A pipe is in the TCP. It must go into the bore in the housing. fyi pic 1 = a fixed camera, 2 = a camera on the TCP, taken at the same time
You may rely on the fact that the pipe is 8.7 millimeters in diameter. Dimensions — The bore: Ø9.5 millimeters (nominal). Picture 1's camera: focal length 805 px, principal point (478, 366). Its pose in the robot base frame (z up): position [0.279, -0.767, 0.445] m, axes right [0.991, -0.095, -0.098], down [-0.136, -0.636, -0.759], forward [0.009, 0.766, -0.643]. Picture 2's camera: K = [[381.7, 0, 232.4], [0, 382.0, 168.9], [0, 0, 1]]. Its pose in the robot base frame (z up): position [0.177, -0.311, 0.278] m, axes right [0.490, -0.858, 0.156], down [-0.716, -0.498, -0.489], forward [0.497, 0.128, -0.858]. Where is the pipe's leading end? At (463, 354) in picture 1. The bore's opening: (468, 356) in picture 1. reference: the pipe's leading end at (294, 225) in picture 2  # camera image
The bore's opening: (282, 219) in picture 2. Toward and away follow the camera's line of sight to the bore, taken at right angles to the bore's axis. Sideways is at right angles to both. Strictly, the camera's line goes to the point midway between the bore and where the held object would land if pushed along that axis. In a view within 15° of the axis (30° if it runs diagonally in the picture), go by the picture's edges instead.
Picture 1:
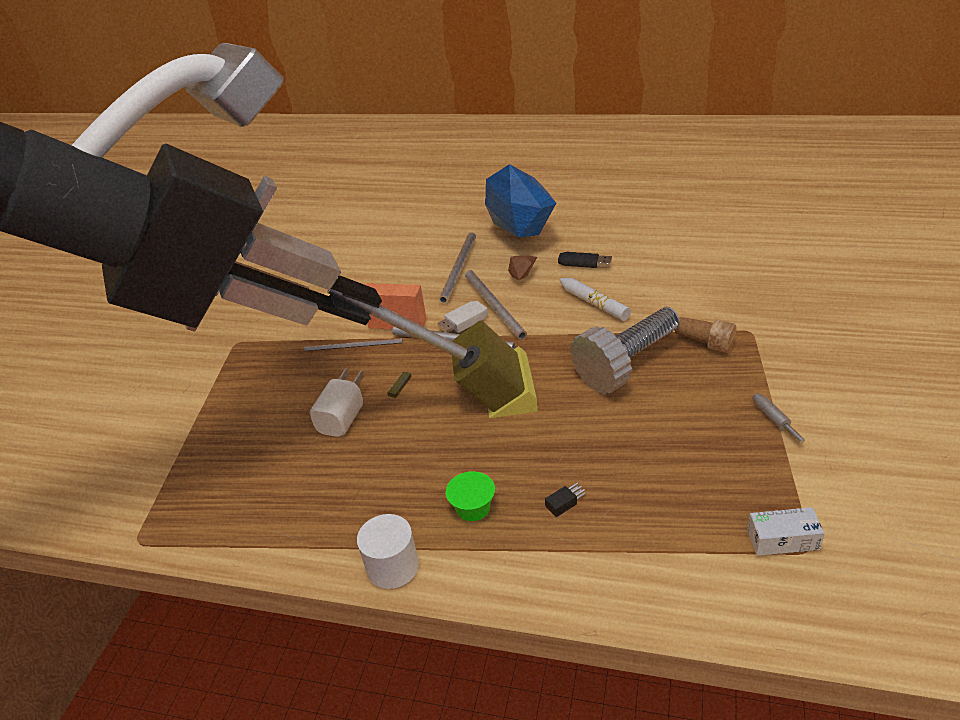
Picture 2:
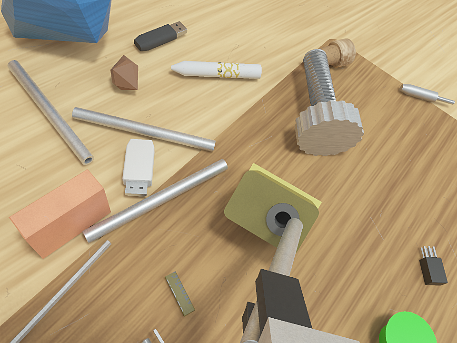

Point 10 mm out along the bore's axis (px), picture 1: (459, 348)
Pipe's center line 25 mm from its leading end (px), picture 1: (433, 339)
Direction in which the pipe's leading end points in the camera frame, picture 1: [0.81, 0.41, 0.43]
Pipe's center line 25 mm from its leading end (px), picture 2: (288, 243)
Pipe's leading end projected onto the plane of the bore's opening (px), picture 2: (294, 223)
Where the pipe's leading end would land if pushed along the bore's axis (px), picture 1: (471, 360)
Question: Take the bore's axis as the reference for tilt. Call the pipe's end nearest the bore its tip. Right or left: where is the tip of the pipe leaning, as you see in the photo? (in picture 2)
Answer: right
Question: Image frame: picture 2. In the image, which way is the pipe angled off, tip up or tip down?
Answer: Tip up
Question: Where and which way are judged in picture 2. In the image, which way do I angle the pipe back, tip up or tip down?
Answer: Tip down
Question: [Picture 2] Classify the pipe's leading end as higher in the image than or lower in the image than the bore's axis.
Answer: Lower
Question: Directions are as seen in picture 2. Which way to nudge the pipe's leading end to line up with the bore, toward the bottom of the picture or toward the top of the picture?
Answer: Up
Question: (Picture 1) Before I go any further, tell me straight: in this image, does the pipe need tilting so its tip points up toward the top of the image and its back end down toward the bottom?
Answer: No
